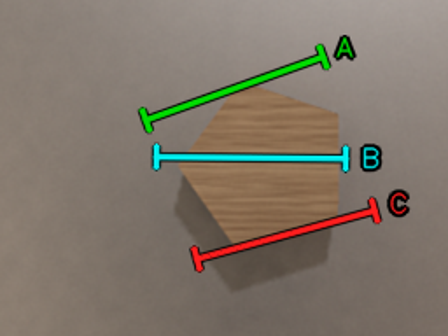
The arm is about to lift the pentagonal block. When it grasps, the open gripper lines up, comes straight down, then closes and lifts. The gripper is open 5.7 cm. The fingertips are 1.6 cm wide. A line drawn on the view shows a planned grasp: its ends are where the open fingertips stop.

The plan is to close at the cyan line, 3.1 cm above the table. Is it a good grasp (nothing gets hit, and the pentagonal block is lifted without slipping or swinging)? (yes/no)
no
